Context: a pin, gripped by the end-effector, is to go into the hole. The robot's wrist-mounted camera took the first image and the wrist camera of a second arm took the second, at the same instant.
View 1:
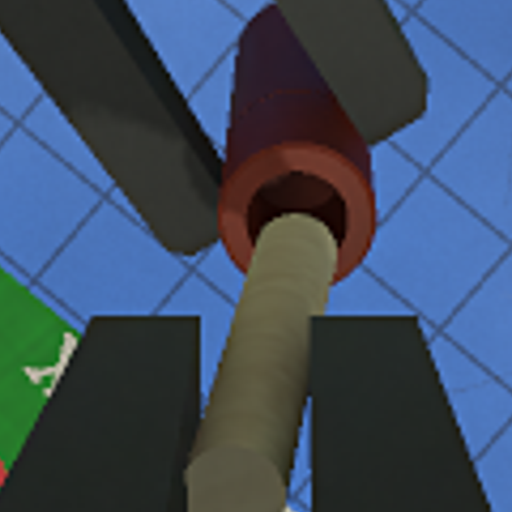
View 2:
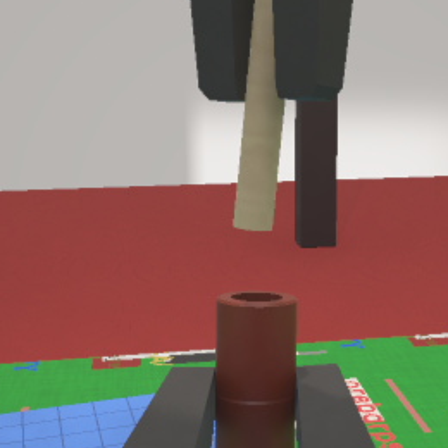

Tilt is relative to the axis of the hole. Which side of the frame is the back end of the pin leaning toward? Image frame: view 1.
Left
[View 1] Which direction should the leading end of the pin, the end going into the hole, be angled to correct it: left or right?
left
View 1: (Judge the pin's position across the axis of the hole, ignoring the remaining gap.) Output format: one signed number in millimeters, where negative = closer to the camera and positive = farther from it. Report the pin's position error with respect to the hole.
-1
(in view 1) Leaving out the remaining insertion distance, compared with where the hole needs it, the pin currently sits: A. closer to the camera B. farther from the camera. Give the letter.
A
